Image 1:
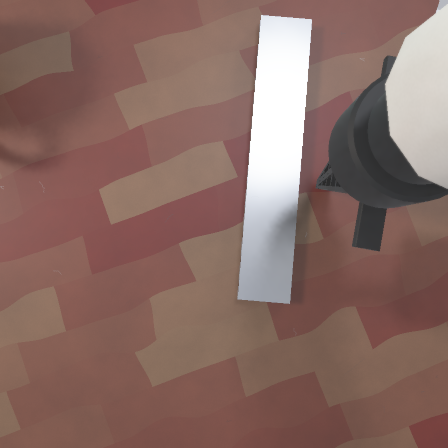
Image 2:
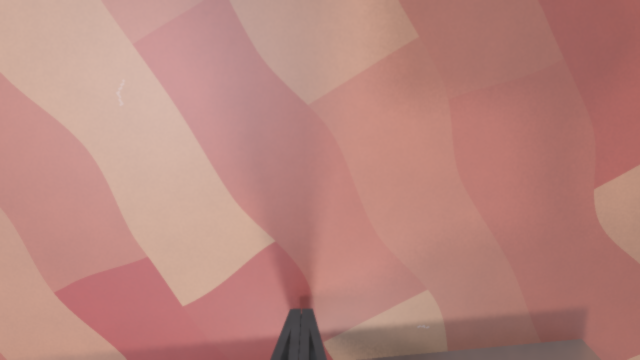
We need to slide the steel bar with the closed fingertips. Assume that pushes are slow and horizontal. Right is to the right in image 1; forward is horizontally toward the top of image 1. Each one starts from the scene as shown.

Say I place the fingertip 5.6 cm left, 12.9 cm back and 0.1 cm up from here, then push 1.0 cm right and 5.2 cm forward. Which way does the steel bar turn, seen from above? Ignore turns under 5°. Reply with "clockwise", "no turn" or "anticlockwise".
no turn

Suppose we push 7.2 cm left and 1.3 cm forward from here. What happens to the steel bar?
It slides, and turns clockwise by about 30° (seen from above).

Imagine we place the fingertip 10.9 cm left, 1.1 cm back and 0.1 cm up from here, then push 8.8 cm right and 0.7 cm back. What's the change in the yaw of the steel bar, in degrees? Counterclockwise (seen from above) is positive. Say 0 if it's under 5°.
24
